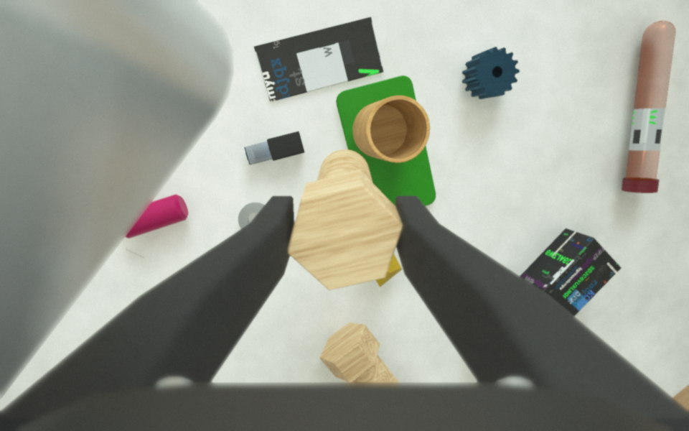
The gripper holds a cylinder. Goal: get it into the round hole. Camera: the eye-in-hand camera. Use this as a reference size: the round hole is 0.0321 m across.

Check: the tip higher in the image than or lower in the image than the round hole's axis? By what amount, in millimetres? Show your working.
Tip at (344, 173), round hole at (398, 129)
Gap along the axis ≈ 2.4 mm
Pushed straight in, it lands at (343, 173)
Its miss has a component of 43.2 px toward the bottom of the picture
Scale that way ≈ 1.84 px/mm
Offset = 43.2 / 1.84 = 23.5 mm
Answer: 23.5 mm lower

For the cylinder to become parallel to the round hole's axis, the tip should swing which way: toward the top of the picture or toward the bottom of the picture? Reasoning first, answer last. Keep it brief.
Tip at (344, 173)
50 mm back along its center line: (344, 200)
If it were straight, that would be at (360, 184)
The difference has a component of 15.8 px toward the bottom of the picture
At about 2.32 px/mm, that's 15.8 / 2.32 = 6.8 mm
Its back end leans asin(6.8 / 50) = 8° that way, so its tip points toward the top of the picture
Answer: Down

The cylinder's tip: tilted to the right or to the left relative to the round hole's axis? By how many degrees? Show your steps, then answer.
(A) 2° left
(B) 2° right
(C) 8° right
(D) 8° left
Tip at (344, 173)
50 mm back along its center line: (344, 200)
If it were straight, that would be at (360, 184)
The difference has a component of 15.8 px to the left
At about 2.31 px/mm, that's 15.8 / 2.31 = 6.8 mm
Its back end leans asin(6.8 / 50) = 8° that way, so its tip points to the right
Answer: C

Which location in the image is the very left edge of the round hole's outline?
(370, 129)

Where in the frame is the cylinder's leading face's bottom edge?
(344, 193)

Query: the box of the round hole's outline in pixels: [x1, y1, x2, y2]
[370, 99, 426, 158]

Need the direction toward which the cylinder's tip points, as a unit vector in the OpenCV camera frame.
[0.00, -0.33, 0.94]

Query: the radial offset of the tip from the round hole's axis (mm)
38.6

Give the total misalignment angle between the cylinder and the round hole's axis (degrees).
11
